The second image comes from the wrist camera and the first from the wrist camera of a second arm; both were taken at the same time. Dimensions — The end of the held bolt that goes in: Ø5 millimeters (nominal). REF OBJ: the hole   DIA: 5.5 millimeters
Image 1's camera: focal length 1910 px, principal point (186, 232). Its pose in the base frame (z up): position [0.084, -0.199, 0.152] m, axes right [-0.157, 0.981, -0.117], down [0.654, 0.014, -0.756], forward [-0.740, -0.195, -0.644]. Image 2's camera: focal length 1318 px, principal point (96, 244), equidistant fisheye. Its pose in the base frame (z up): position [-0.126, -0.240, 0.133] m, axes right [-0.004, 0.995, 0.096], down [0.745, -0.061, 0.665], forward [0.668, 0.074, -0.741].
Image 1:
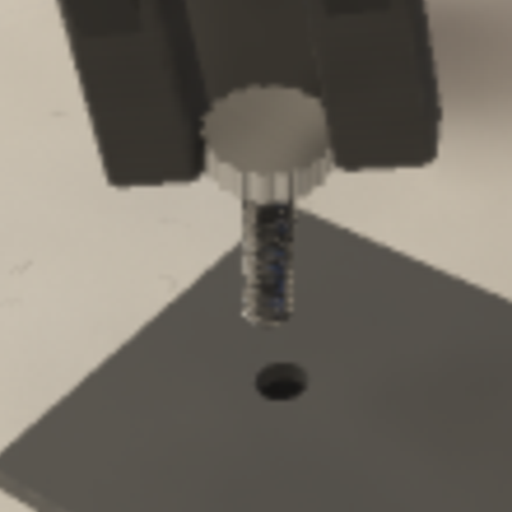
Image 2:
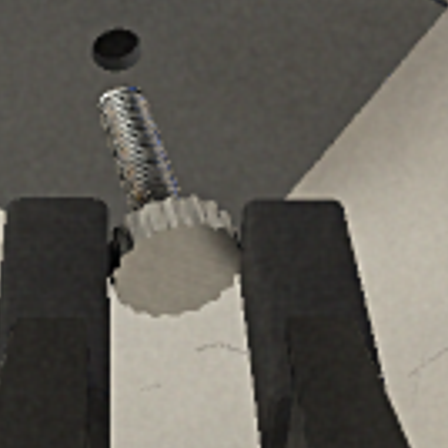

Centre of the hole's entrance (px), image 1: (281, 381)
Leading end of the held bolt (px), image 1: (266, 309)
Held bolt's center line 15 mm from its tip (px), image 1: (268, 198)
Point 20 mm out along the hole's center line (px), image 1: (263, 229)
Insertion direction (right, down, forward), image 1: [0.12, 0.76, 0.64]
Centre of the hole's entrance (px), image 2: (117, 50)
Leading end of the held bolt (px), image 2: (121, 103)
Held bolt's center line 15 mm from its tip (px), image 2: (156, 205)
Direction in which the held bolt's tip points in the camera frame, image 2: [-0.20, -0.70, 0.68]
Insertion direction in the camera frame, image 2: [-0.10, -0.66, 0.74]
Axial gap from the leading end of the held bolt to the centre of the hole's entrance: 9.8 mm
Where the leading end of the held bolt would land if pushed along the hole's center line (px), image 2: (111, 50)
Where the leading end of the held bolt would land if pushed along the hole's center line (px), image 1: (275, 381)

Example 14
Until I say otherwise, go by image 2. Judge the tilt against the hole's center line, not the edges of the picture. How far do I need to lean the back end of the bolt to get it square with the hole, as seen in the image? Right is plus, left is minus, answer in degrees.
-5°

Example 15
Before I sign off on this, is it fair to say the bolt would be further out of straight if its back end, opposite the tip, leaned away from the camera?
Yes
